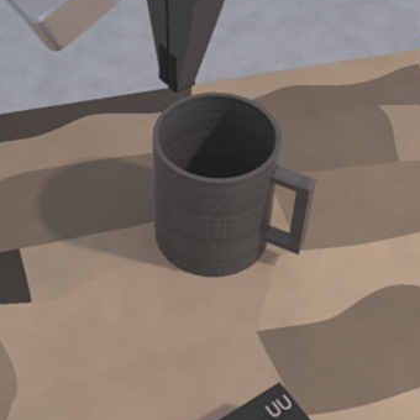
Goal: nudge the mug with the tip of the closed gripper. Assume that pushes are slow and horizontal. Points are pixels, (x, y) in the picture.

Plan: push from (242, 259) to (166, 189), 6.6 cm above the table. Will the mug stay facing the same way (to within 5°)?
No.
